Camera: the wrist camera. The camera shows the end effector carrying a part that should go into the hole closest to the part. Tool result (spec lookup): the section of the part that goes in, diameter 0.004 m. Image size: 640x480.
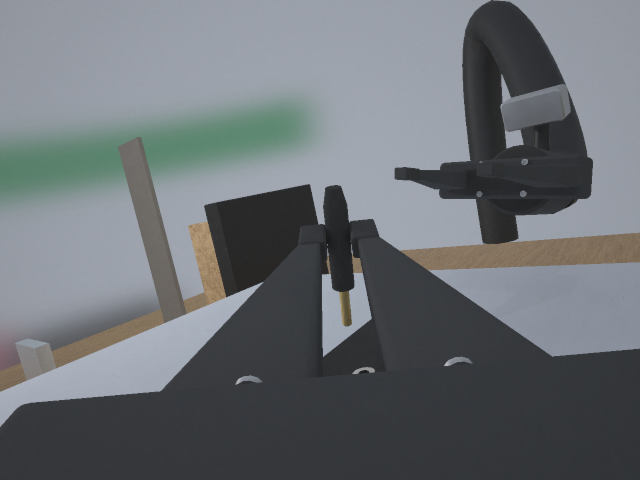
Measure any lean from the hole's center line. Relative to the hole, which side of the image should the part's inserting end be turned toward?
Right
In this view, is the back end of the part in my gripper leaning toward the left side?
No
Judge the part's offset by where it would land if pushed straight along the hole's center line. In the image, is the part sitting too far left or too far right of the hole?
Left
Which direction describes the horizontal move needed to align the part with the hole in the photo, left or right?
Right
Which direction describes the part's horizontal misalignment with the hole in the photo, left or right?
Left
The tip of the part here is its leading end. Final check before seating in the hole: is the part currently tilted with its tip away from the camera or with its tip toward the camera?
It is tilted with its tip 15° away from the camera.
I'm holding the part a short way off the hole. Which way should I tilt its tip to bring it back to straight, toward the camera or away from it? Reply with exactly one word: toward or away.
toward
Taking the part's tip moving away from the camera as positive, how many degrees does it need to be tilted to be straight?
-15°
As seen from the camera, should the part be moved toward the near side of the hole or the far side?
near
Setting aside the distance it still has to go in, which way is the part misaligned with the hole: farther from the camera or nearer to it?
Farther
